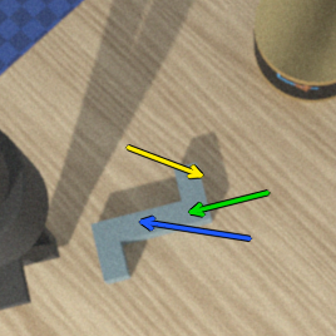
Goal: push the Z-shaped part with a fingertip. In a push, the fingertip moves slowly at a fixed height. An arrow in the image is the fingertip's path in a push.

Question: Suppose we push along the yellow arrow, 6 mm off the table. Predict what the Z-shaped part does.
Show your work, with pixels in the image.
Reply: The push goes from (128, 147) to (200, 175).
In the image, it goes mostly right.
The center of mass is at (152, 223).
The push's line passes above the center of mass.
Pushing right, above the center of mass, turns it clockwise.
Answer: It slides, and turns clockwise by about 15° (seen from above).
